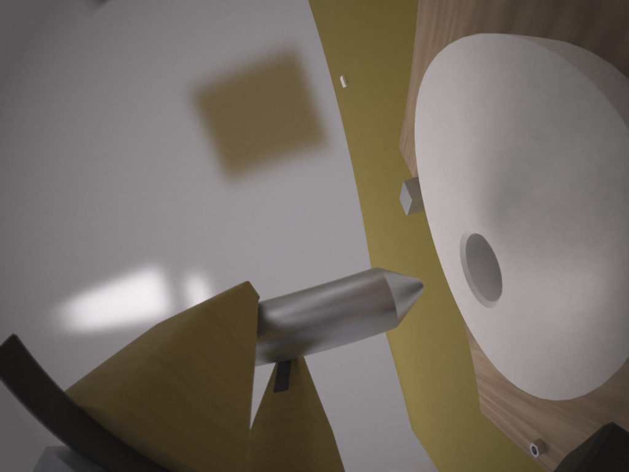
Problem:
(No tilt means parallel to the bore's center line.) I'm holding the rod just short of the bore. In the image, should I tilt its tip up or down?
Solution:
Down

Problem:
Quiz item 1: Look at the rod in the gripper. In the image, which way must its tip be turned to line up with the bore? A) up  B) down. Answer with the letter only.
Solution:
B

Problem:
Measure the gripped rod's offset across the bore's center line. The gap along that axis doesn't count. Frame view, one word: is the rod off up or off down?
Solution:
up

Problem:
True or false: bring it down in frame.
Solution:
True

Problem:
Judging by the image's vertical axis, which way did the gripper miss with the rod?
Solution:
Up

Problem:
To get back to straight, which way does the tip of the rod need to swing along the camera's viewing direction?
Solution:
Toward the camera

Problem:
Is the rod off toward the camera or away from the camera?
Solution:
away from the camera
